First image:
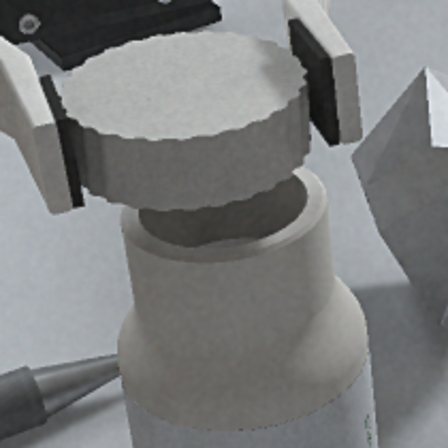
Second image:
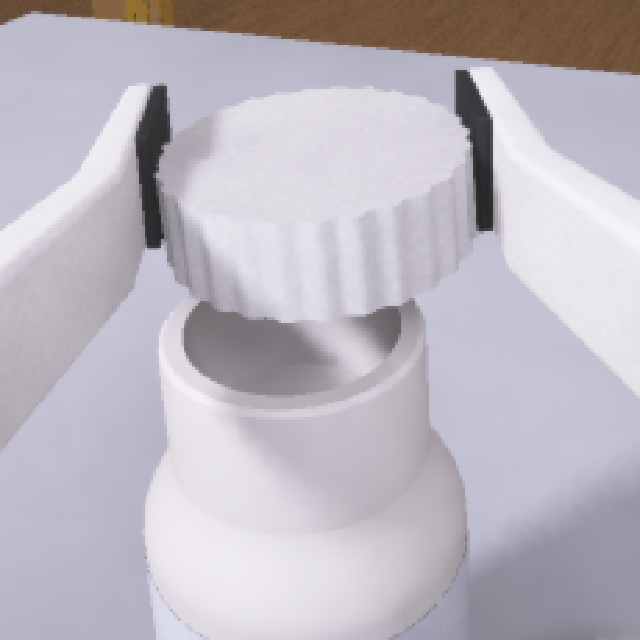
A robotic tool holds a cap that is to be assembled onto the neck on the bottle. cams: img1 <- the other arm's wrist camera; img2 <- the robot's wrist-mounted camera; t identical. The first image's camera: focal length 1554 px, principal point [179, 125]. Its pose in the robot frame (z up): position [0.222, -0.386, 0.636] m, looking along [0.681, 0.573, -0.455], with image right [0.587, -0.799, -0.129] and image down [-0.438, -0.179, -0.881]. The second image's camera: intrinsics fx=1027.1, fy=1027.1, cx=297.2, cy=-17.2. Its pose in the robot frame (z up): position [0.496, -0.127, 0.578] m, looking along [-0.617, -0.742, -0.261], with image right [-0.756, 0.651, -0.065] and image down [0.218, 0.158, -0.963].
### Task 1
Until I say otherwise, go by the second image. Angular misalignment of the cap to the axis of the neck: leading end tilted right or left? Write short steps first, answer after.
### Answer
Leading end at [321, 232]
10 mm back along its center line: [314, 168]
If it were straight, that would be at [316, 168]
The difference has a component of 2.6 px left
At about 7.13 px/mm, that's 2.6 / 7.13 = 0.4 mm
Its top leans asin(0.4 / 10) = 2° that way, so its leading end points right
Final answer: Right
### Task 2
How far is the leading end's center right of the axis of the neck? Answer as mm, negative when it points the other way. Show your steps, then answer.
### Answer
Leading end at [321, 232], neck at [291, 324]
Gap along the axis ≈ 13.5 mm
Pushed straight on, it lands at [326, 315]
Its miss has a component of 35.8 px right
Scale that way ≈ 6.88 px/mm
Offset = 35.8 / 6.88 = 5.2 mm
Final answer: 5.2
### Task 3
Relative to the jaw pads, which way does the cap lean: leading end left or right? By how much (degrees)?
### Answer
3° right
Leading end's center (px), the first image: [189, 149]
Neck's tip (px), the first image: [222, 202]
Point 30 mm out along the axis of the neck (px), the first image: [202, 56]
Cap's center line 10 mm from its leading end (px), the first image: [183, 99]
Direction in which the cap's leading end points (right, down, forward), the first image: [0.09, 0.89, 0.45]
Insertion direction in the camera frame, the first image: [0.13, 0.88, 0.45]
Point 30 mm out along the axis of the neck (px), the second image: [276, 132]
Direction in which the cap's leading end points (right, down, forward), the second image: [0.10, 0.96, 0.26]
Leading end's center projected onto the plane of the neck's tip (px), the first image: [198, 213]
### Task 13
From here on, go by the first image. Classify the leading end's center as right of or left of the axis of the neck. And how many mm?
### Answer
4.7 mm left
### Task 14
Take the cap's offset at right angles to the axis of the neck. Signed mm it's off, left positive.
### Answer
4.7 mm
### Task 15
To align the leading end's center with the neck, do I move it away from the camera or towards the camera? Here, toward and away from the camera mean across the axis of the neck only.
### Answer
Away
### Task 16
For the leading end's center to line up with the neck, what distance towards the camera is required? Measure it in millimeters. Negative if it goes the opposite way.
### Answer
-2.8
